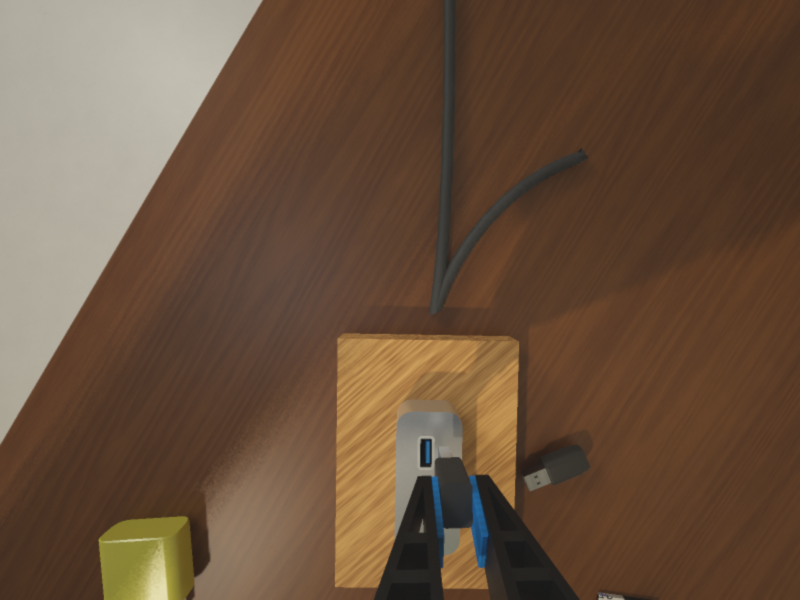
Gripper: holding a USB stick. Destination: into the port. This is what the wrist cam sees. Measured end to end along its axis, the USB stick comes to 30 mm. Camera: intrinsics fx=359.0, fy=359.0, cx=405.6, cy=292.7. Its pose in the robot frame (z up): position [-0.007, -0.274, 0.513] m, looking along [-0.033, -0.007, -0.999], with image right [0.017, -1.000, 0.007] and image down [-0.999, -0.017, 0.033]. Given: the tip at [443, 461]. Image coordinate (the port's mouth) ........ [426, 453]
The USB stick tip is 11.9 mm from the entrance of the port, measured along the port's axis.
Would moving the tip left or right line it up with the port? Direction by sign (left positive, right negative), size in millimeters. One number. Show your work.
Tip at [443, 461], port at [426, 453]
Gap along the axis ≈ 11.9 mm
Pushed straight in, it lands at [440, 447]
Its miss has a component of 15.5 px right
Scale that way ≈ 2.31 px/mm
Offset = 15.5 / 2.31 = 6.7 mm
Answer: 6.7
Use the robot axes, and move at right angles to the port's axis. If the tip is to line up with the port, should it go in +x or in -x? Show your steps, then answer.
Move right ≈ -6.7 mm, along [0.19, -0.98, 0.00]
Move away from the camera ≈ 1.3 mm, along [-0.98, -0.19, 0.00]
x: -6.7 × 0.19 + 1.3 × -0.98 = -2.5 mm
Answer: -x
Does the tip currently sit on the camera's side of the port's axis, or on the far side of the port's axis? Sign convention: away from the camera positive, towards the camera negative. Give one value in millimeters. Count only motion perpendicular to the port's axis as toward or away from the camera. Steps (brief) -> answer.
Tip at [443, 461], port at [426, 453]
Gap along the axis ≈ 11.9 mm
Pushed straight in, it lands at [440, 447]
Its miss has a component of 2.9 px towards the camera
Scale that way ≈ 2.28 px/mm
Offset = 2.9 / 2.28 = 1.3 mm
Answer: -1.3
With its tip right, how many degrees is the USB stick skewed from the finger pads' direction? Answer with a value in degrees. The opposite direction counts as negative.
-1
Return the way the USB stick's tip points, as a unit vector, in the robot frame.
[-0.04, 0.02, -1.00]
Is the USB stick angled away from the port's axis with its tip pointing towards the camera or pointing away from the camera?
Away
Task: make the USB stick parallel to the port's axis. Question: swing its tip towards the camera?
Yes
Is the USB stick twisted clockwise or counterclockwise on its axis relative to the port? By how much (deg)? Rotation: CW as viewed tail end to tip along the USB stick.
Counterclockwise, 2°
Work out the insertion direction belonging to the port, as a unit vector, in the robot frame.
[0.00, 0.00, -1.00]
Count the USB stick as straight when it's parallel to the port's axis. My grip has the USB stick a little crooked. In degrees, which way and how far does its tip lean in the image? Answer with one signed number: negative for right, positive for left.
2°
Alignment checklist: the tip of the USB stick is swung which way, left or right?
left
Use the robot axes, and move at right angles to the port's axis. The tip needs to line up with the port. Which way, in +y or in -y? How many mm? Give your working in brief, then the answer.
Move right ≈ -6.7 mm, along [0.19, -0.98, 0.00]
Move away from the camera ≈ 1.3 mm, along [-0.98, -0.19, 0.00]
y: -6.7 × -0.98 + 1.3 × -0.19 = 6.3 mm
Answer: +y, 6.3 mm
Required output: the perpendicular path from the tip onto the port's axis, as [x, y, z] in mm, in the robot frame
[-2.5, 6.3, 0.0]
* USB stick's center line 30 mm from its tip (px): [456, 505]
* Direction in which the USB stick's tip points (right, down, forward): [-0.03, 0.01, 1.00]
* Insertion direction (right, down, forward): [-0.01, -0.03, 1.00]
